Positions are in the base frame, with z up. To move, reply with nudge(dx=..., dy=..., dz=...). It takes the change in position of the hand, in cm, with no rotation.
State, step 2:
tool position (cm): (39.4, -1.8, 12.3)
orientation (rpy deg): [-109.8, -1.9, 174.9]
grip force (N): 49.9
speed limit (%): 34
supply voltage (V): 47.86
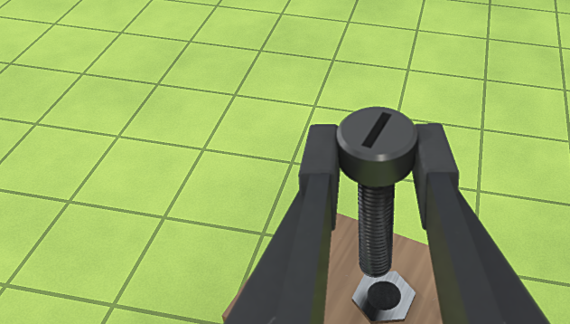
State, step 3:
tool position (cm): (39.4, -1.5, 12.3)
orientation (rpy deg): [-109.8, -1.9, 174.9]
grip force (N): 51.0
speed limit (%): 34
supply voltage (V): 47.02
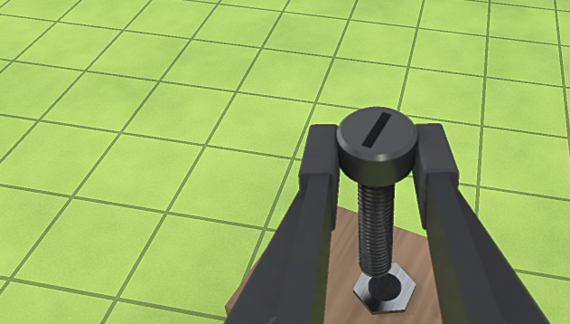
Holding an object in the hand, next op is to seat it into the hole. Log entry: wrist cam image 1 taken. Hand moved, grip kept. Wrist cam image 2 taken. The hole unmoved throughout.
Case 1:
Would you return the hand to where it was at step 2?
nudge(dx=0.0, dy=-0.3, dz=0.0)

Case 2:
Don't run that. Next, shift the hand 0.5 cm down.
nudge(dx=0.0, dy=0.0, dz=-0.5)

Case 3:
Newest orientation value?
[-109.8, -1.9, 174.9]
